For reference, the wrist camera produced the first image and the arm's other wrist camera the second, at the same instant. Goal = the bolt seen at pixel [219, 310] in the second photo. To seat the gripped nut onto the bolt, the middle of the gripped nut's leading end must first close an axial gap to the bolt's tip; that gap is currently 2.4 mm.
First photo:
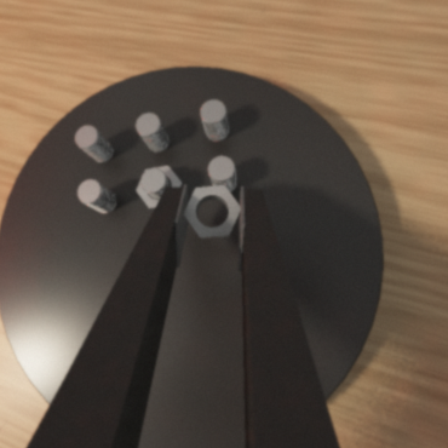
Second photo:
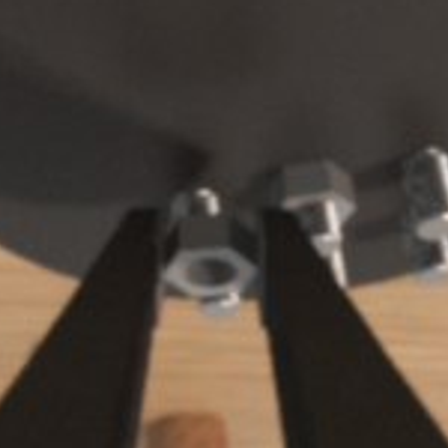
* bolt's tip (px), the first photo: [212, 111]
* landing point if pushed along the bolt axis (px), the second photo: [208, 223]
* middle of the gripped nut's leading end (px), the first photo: [213, 214]
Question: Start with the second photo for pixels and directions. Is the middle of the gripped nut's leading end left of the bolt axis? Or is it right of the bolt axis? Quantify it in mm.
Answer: 0.3 mm left
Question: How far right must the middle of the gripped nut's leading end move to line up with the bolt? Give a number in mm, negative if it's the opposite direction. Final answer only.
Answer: +0.3
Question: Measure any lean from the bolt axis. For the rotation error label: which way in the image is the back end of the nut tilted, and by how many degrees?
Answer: Left, 4.4°
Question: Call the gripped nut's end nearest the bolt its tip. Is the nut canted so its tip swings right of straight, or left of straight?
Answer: Right
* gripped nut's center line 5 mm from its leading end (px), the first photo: [212, 212]
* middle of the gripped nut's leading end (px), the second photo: [210, 236]
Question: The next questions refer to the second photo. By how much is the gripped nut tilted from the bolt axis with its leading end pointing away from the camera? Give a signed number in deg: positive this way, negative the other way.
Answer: +5.1
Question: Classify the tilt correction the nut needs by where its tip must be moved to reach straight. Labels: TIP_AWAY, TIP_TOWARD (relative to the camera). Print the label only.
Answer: TIP_TOWARD
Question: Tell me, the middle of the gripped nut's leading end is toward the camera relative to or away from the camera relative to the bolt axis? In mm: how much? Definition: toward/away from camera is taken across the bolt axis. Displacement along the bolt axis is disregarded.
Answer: 32.2 mm toward
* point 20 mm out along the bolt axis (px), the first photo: [203, 71]
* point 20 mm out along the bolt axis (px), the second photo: [228, 411]
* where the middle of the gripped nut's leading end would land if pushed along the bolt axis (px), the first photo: [213, 216]
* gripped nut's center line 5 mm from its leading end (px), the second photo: [210, 263]
